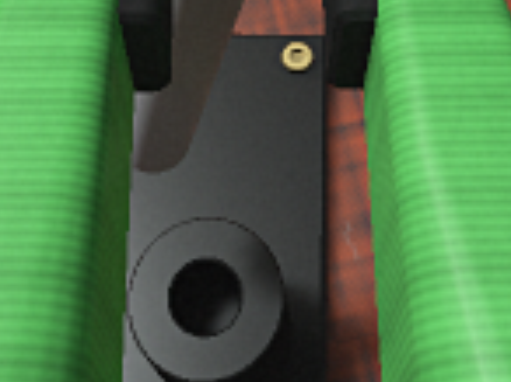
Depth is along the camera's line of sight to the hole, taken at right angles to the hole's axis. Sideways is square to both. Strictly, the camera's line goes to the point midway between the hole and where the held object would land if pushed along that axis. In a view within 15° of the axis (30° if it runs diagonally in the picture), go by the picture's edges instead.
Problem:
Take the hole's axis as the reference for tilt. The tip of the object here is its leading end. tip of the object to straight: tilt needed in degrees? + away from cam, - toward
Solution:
-7°
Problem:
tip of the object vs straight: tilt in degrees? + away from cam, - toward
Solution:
+7°
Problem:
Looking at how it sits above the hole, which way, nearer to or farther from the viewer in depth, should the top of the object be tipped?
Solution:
Away from the viewer
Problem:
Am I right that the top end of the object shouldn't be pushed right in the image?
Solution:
Yes
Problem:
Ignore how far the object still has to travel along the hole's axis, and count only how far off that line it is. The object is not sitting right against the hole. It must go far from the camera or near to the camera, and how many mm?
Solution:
Near to the camera, by 11.7 mm.
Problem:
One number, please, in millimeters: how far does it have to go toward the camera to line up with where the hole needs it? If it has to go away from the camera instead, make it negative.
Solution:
+11.7 mm
